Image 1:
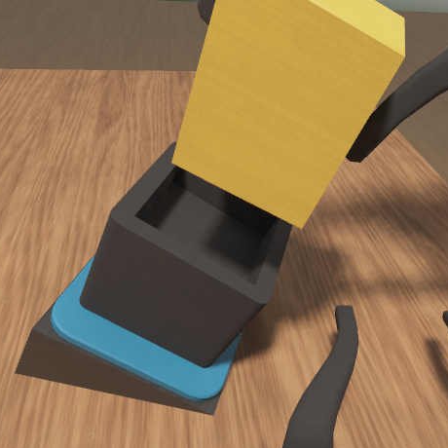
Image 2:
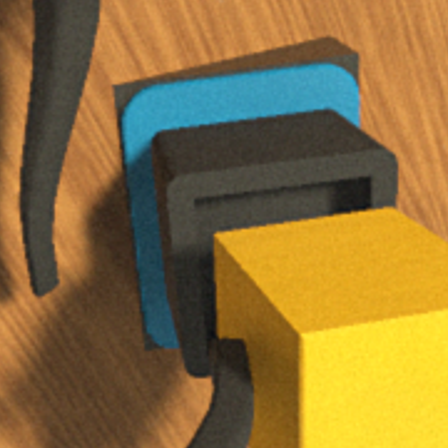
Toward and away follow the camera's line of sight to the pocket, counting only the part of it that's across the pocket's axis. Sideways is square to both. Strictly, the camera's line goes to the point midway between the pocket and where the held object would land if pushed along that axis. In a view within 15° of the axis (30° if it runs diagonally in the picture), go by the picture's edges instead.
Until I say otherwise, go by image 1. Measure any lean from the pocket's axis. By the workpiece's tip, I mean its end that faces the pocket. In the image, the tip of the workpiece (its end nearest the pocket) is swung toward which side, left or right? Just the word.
right
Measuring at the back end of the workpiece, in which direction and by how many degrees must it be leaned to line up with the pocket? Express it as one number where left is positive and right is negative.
-7°
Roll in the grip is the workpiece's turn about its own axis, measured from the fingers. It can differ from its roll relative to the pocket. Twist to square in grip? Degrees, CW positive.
+8°
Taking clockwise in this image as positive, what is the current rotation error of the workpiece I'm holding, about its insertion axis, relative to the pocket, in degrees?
+2°
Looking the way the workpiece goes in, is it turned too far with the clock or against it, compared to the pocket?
With it
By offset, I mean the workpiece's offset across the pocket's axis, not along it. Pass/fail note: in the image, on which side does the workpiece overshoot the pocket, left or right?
Right
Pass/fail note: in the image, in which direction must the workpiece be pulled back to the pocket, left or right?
Left
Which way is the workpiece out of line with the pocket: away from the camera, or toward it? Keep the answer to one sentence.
It is out of line toward the camera.
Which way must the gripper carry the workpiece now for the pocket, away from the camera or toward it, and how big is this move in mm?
Away from the camera, 3.1 mm.
